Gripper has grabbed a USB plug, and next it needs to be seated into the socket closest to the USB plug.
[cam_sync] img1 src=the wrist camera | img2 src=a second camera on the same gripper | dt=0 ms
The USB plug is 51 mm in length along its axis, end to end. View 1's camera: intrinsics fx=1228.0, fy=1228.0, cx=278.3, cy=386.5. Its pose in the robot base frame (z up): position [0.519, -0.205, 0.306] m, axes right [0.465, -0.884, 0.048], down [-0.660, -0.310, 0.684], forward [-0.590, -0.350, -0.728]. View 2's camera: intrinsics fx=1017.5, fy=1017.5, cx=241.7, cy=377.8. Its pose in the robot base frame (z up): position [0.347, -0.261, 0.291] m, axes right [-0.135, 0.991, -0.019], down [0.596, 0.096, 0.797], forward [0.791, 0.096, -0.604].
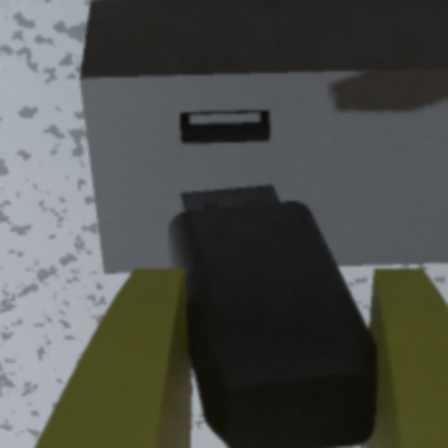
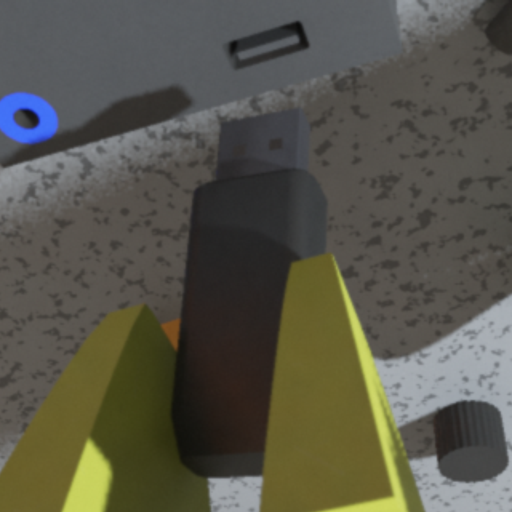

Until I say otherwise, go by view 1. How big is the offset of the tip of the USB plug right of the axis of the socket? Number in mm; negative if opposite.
-0.1

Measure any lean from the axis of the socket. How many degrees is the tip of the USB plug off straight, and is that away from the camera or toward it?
12°, away from the camera

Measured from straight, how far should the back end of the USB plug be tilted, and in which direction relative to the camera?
12°, away from the camera

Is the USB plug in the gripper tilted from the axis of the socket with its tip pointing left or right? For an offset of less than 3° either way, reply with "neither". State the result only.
left
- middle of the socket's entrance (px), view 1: (225, 127)
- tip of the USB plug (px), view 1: (227, 204)
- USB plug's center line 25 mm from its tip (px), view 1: (258, 292)
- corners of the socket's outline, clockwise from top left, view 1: (178, 112), (270, 109), (270, 141), (180, 144)
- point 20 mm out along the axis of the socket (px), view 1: (228, 210)
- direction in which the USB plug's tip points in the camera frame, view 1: [-0.17, -0.51, 0.84]
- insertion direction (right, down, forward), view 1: [-0.05, -0.68, 0.73]
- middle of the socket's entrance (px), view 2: (266, 46)
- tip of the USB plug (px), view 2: (265, 123)
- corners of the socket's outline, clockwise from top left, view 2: (221, 44), (300, 19), (310, 47), (233, 71)
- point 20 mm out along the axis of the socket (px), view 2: (265, 131)
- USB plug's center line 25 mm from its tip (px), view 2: (254, 278)
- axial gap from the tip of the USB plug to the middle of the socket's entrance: 18.4 mm
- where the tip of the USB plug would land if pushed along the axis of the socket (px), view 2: (266, 45)
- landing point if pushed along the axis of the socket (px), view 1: (225, 128)
